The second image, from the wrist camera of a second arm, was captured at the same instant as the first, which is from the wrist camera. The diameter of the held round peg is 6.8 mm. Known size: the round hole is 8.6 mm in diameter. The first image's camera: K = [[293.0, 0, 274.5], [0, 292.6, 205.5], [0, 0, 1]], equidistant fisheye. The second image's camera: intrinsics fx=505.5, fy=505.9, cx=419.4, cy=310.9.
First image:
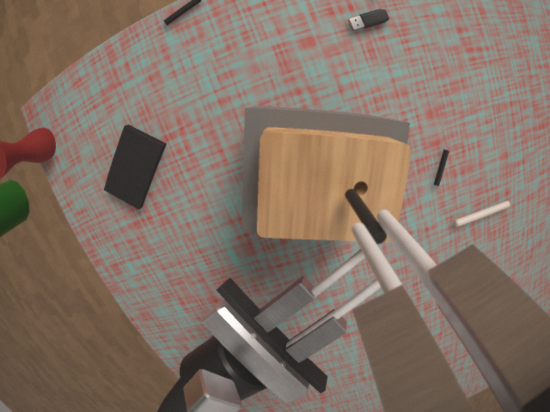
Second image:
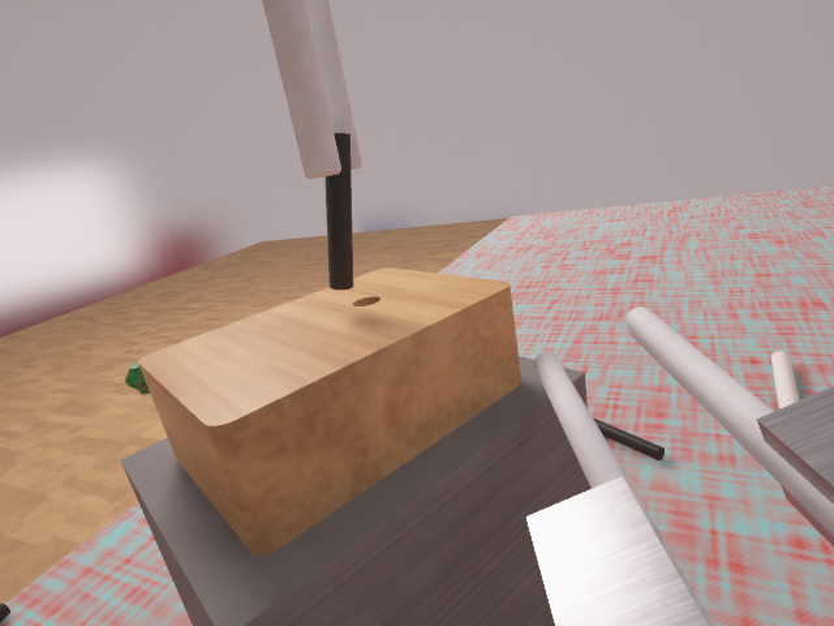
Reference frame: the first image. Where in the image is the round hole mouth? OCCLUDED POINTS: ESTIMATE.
[360, 188]
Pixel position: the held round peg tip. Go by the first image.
[350, 194]
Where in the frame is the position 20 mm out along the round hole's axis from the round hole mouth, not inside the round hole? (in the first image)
[371, 199]
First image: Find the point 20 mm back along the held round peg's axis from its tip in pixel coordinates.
[363, 213]
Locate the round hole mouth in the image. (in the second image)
[366, 301]
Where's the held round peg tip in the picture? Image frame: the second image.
[341, 286]
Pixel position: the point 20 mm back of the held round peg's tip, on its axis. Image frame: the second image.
[339, 215]
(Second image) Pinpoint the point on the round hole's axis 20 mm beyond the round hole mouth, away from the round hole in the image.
[351, 235]
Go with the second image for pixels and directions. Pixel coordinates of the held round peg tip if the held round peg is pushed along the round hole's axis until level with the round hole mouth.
[347, 311]
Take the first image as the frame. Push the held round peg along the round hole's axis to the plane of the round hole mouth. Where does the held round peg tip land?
[347, 190]
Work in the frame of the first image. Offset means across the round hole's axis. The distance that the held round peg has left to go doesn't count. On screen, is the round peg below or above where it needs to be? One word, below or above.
below
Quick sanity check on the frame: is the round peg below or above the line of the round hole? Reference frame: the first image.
Below
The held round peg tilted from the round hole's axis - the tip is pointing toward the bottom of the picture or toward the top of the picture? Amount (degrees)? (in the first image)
up, 10.2°
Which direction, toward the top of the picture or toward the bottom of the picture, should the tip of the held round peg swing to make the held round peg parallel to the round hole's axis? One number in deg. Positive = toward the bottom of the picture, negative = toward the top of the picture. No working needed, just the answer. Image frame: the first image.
10.2
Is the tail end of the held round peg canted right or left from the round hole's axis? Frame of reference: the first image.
right
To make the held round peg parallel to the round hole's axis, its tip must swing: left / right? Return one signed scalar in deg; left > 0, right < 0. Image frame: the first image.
-6.4
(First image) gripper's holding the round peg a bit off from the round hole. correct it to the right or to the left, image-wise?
to the right
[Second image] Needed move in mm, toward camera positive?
-5 mm
